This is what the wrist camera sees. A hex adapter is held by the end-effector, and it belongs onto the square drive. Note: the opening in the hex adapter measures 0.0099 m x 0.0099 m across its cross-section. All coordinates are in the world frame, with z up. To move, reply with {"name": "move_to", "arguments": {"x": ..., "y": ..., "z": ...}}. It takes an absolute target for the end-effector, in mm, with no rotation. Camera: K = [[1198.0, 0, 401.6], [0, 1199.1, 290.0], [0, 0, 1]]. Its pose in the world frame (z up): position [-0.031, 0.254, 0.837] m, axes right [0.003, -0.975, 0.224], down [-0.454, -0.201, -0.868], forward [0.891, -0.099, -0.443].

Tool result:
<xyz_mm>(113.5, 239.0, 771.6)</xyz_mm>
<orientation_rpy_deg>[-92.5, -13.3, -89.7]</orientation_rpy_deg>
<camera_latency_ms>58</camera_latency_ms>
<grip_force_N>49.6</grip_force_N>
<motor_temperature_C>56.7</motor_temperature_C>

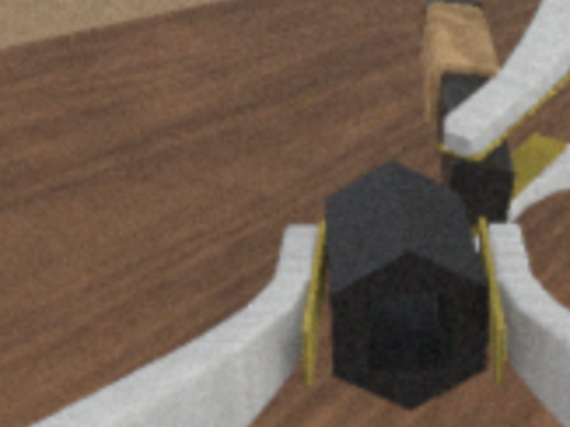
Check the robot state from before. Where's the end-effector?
(113.5, 239.0, 771.6)
